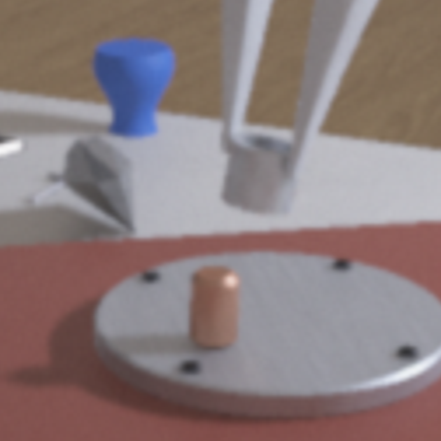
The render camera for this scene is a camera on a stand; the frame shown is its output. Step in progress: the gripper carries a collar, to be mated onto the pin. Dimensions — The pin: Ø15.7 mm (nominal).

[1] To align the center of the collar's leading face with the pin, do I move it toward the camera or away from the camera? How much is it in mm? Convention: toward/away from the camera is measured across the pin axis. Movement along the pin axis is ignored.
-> Unclear from this view: somewhere between 13 mm toward and 0 mm. I'd look again from closer, or from another side.
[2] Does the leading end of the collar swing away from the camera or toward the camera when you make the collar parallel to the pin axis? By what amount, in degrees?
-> away, 2 deg
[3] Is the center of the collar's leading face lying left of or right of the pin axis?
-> right
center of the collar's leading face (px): [256, 203]
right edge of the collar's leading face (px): [291, 210]
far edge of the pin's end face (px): [215, 265]
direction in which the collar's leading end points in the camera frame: [-0.15, 0.93, 0.32]
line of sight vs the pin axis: 68 deg
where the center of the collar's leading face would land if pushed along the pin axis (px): [254, 264]
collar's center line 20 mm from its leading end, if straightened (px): [257, 143]
